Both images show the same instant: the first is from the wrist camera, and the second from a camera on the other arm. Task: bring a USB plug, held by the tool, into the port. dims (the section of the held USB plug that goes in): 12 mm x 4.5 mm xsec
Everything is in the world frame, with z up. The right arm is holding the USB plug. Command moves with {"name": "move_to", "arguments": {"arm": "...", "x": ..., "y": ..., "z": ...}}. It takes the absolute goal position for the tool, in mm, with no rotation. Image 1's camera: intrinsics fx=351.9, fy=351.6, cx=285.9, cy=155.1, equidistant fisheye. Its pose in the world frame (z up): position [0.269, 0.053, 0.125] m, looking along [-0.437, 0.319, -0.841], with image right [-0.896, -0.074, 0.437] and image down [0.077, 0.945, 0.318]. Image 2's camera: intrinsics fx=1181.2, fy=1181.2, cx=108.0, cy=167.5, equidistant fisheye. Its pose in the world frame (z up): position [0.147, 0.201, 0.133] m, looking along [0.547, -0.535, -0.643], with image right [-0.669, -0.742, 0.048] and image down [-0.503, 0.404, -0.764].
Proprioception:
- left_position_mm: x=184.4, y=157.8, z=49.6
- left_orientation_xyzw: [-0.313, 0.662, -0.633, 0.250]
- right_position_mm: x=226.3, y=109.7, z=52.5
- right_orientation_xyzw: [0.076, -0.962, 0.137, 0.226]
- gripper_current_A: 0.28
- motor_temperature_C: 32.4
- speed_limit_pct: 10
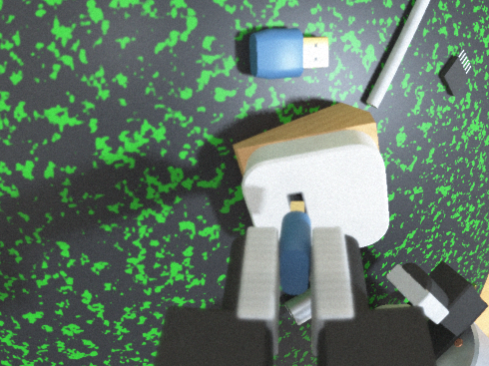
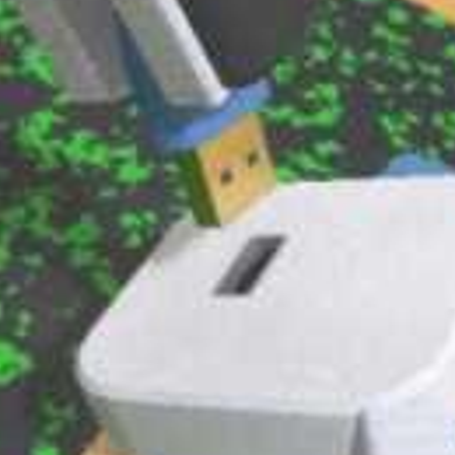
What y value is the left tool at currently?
157.8 mm
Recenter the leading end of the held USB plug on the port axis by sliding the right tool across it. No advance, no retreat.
{"name": "move_to", "arguments": {"arm": "right", "x": 225.7, "y": 111.5, "z": 52.5}}
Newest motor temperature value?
32.4 C
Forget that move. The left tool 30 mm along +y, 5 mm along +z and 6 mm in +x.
{"name": "move_to", "arguments": {"arm": "left", "x": 190.4, "y": 187.8, "z": 54.6}}
